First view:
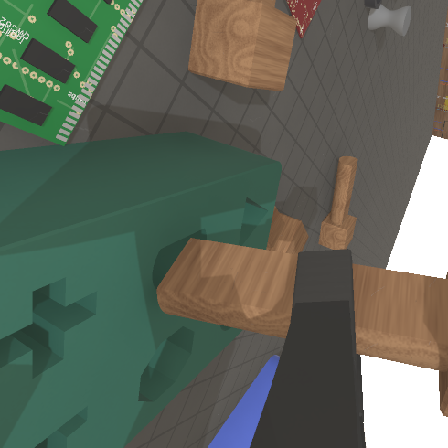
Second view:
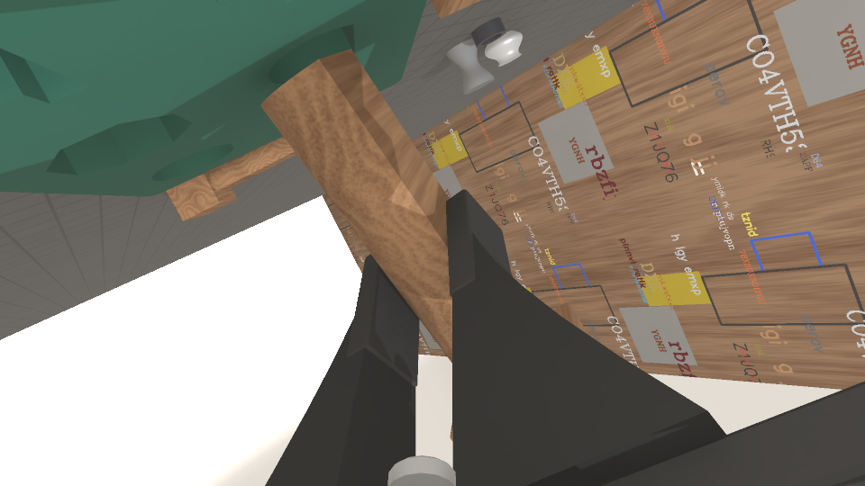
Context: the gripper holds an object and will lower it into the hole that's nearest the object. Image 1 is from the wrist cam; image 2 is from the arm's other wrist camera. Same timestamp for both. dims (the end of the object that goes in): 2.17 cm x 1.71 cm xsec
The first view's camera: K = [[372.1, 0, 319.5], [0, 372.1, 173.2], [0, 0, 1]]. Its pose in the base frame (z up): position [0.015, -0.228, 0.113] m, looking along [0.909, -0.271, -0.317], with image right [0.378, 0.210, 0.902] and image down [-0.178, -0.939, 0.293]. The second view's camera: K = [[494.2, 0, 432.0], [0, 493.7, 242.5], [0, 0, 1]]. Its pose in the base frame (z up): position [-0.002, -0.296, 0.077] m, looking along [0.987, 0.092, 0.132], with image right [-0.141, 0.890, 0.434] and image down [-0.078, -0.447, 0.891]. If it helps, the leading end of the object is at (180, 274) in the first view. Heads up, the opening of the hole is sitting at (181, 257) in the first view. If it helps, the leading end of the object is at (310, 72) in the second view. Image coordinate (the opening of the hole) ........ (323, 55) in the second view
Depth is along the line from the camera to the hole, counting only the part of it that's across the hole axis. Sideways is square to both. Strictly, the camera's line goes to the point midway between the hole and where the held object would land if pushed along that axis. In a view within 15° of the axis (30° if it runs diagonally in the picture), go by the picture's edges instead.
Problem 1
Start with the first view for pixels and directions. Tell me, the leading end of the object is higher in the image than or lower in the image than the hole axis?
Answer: Lower
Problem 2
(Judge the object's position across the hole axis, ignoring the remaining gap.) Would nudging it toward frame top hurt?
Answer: No
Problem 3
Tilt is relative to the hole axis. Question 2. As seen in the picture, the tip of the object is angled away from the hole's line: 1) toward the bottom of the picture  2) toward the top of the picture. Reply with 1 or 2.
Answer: 1
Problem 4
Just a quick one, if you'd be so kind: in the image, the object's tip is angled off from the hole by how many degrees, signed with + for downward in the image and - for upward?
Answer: +13°
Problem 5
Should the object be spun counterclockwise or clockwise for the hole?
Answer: Clockwise
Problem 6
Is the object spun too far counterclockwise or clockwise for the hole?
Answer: Counterclockwise
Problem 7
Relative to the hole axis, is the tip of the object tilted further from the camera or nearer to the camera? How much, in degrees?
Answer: Nearer, 1 deg
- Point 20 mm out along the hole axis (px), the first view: (237, 283)
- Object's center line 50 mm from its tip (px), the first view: (351, 306)
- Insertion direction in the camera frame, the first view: [-0.90, -0.29, 0.32]
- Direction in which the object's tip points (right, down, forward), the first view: [-0.97, -0.11, 0.21]
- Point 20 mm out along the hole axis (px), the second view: (371, 153)
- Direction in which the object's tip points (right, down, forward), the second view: [-0.54, -0.79, -0.30]
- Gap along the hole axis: 2.6 mm
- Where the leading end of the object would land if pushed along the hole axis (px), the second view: (304, 59)
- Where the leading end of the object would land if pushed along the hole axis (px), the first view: (174, 271)
